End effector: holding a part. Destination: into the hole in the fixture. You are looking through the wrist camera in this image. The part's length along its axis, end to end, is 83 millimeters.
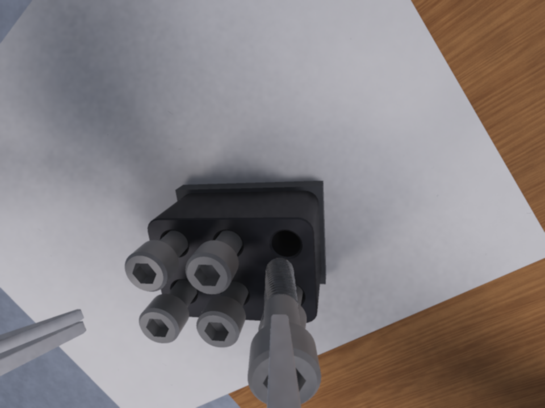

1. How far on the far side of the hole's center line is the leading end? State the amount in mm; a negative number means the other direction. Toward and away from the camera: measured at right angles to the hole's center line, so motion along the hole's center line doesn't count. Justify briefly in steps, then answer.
Leading end at (279, 269), hole at (285, 244)
Gap along the axis ≈ 11.5 mm
Pushed straight in, it lands at (282, 260)
Its miss has a component of 15.5 px to the far side
Scale that way ≈ 1.48 px/mm
Offset = 15.5 / 1.48 = 10.5 mm
So: 10.5
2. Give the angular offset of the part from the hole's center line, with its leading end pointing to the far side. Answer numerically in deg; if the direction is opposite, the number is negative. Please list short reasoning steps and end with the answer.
Leading end at (279, 269)
30 mm back along its center line: (280, 297)
If it were straight, that would be at (269, 301)
The difference has a component of 6.6 px to the near side
At about 1.7 px/mm, that's 6.6 / 1.7 = 3.9 mm
Its back end leans asin(3.9 / 30) = 7° that way, so its leading end points to the far side
So: 7
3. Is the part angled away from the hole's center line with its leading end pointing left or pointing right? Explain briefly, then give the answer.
Leading end at (279, 269)
30 mm back along its center line: (280, 297)
If it were straight, that would be at (269, 301)
The difference has a component of 9.4 px right
At about 2.07 px/mm, that's 9.4 / 2.07 = 4.5 mm
Its back end leans asin(4.5 / 30) = 9° that way, so its leading end points left
So: left
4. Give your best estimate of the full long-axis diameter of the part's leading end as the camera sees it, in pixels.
25
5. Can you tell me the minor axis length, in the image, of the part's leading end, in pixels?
23
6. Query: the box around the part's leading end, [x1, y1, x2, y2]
[266, 258, 292, 281]
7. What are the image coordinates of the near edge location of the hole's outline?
(289, 232)
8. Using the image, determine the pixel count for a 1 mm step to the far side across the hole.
1.5
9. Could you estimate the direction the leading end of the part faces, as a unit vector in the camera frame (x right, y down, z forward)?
[0.00, -0.27, 0.96]
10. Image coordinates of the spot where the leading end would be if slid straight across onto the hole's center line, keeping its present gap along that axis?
(282, 254)
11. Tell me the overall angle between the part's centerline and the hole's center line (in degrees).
11
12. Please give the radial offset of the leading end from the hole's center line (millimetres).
10.6
